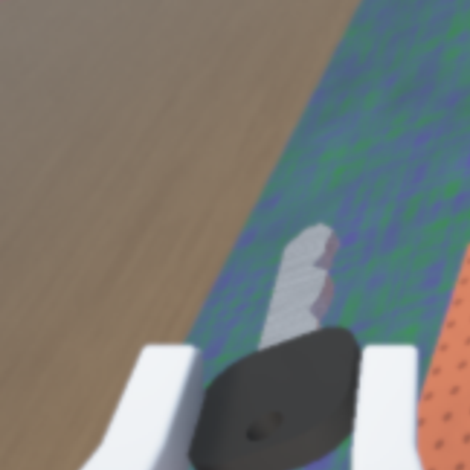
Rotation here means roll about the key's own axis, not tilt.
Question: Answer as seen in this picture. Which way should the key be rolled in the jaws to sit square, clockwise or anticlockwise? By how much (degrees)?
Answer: Clockwise, 23°
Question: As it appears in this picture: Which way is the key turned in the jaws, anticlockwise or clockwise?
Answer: Anticlockwise
